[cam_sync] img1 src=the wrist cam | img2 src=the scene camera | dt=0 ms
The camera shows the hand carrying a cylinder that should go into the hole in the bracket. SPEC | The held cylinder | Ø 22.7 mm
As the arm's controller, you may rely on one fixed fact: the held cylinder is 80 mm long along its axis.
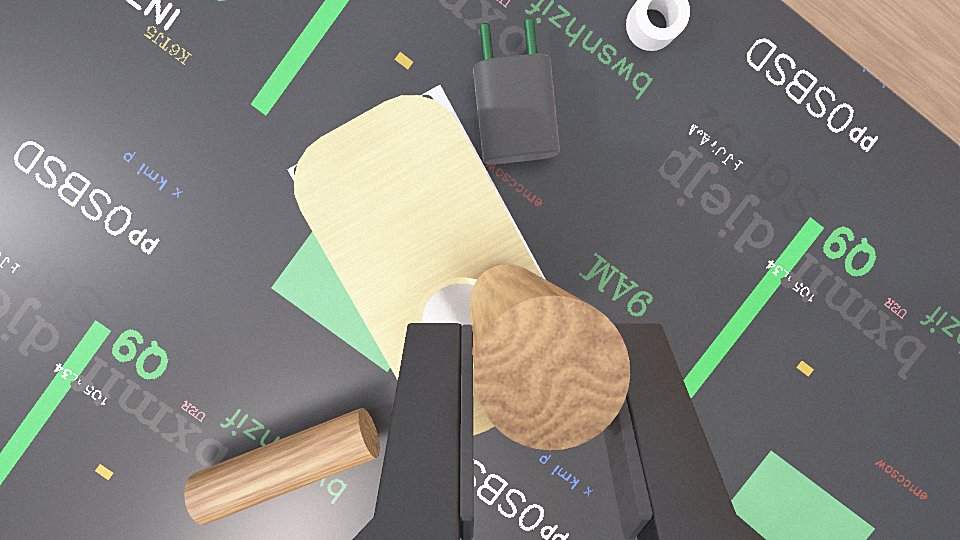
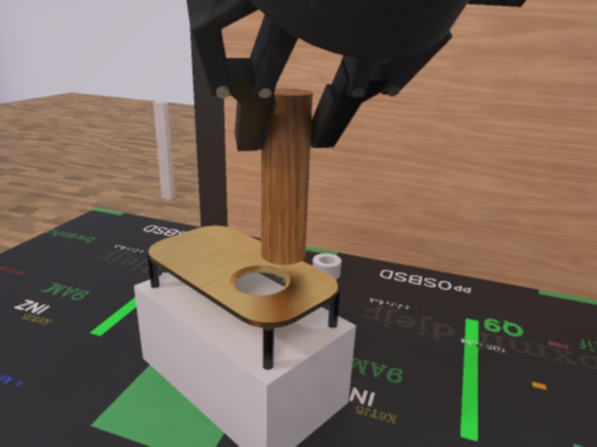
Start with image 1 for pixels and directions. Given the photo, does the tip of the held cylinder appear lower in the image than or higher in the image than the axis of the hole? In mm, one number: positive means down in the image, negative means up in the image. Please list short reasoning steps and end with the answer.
Tip at (507, 302), hole at (461, 323)
Gap along the axis ≈ 8.3 mm
Pushed straight in, it lands at (505, 298)
Its miss has a component of 25.1 px up in the image
Scale that way ≈ 3.15 px/mm
Offset = 25.1 / 3.15 = 8.0 mm
Answer: -8.0

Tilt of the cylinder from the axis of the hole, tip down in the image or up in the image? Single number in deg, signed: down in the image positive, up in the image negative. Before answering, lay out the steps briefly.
Tip at (507, 302)
50 mm back along its center line: (527, 333)
If it were straight, that would be at (527, 333)
The difference has a component of 0.0 px down in the image
At about 4.89 px/mm, that's 0.0 / 4.89 = 0.0 mm
Its back end leans asin(0.0 / 50) = 0° that way
Answer: 0

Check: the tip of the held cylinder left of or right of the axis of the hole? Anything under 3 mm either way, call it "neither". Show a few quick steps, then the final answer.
Tip at (507, 302), hole at (461, 323)
Gap along the axis ≈ 8.3 mm
Pushed straight in, it lands at (505, 298)
Its miss has a component of 43.7 px right
Scale that way ≈ 3.17 px/mm
Offset = 43.7 / 3.17 = 13.8 mm
Answer: Right

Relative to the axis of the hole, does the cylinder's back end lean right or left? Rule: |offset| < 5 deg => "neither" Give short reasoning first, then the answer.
Tip at (507, 302)
50 mm back along its center line: (527, 333)
If it were straight, that would be at (527, 333)
The difference has a component of 0.0 px left
At about 4.93 px/mm, that's 0.0 / 4.93 = 0.0 mm
Its back end leans asin(0.0 / 50) = 0° that way
Answer: neither
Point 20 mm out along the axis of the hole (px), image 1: (461, 336)
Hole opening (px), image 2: (260, 279)
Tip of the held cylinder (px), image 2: (283, 254)
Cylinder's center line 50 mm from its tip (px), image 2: (285, 158)
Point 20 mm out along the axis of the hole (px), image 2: (260, 242)
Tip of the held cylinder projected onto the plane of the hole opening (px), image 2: (282, 268)
